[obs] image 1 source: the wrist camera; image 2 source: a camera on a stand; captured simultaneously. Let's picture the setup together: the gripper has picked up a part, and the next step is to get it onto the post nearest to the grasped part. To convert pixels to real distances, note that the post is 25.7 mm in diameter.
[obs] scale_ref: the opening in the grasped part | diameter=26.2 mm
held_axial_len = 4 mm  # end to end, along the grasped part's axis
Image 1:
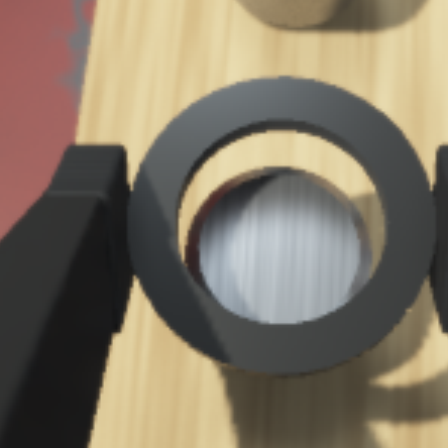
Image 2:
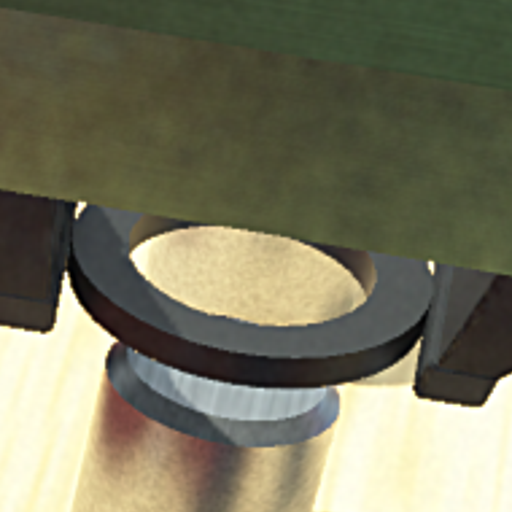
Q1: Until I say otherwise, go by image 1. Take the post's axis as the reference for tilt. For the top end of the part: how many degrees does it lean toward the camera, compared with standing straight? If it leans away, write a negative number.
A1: +2°
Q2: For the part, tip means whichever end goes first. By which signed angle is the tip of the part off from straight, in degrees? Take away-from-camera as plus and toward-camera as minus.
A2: +2°
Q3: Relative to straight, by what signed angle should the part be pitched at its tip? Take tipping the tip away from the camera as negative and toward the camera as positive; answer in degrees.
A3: +2°
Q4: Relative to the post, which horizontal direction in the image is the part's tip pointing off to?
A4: Right
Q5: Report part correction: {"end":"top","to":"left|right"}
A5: {"end":"top","to":"right"}
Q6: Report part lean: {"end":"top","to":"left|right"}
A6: {"end":"top","to":"left"}
